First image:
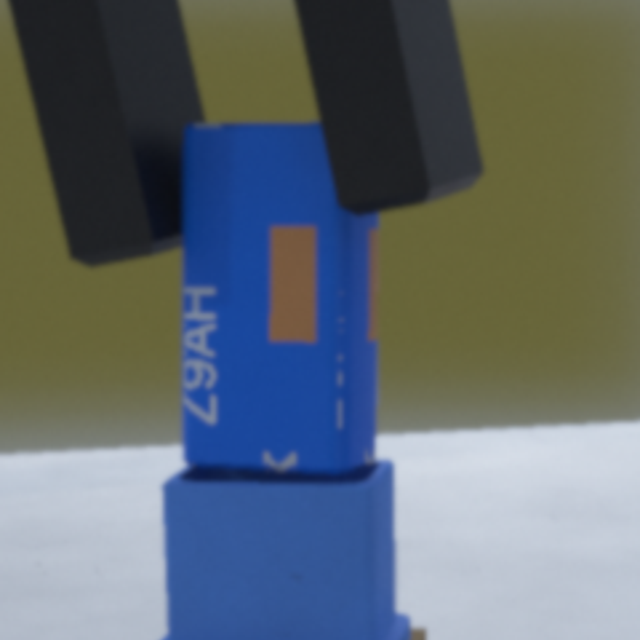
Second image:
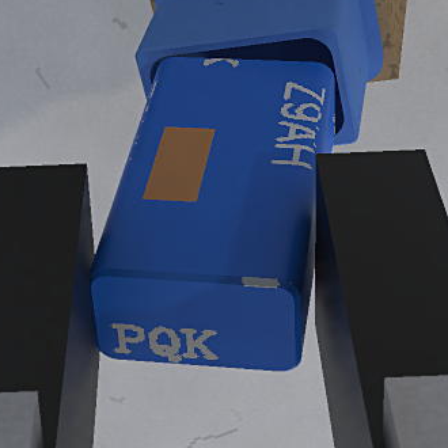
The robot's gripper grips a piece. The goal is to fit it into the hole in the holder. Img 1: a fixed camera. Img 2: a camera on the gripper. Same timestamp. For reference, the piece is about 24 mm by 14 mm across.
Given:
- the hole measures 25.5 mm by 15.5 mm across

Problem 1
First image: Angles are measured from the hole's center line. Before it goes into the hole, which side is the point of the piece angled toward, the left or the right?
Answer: It's angled toward the left.
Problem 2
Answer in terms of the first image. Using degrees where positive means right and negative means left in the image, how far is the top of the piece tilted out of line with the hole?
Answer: 2°
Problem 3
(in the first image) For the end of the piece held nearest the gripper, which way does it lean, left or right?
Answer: right
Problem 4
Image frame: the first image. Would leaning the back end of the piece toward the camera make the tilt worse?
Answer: No
